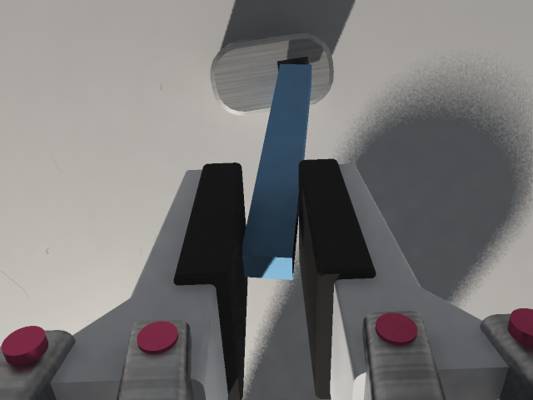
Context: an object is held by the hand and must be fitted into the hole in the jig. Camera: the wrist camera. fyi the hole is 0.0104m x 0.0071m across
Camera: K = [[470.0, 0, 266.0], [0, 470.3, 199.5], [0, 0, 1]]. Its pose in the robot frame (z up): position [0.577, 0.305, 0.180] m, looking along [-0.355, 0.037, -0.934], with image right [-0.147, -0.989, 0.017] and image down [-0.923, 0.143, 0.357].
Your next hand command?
Tilt the object's tail end 8° right and 22° up in the image, pivoting on its leading end. Roll it 7° counterclockwise, as seen from its tail end. Shift the object 1 mm up in the image. Then guide it straight in.
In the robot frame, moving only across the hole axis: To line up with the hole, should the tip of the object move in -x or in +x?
+x
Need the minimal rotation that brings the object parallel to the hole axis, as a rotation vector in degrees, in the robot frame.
[11, 20, 0]
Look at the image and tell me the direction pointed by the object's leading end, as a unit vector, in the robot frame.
[0.35, -0.19, -0.92]
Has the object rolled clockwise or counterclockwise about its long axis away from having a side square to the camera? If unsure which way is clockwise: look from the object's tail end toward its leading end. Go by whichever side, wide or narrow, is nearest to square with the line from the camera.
counterclockwise
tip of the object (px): (295, 74)
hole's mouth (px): (294, 70)
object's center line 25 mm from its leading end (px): (289, 118)
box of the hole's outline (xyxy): [277, 56, 311, 83]
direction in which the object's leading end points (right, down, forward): [0.12, -0.68, 0.73]
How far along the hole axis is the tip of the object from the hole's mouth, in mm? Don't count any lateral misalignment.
Unclear from nearly end-on: probably 0 to 17 mm. A side view would help.
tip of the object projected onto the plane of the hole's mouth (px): (295, 72)
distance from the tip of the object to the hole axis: 1 mm
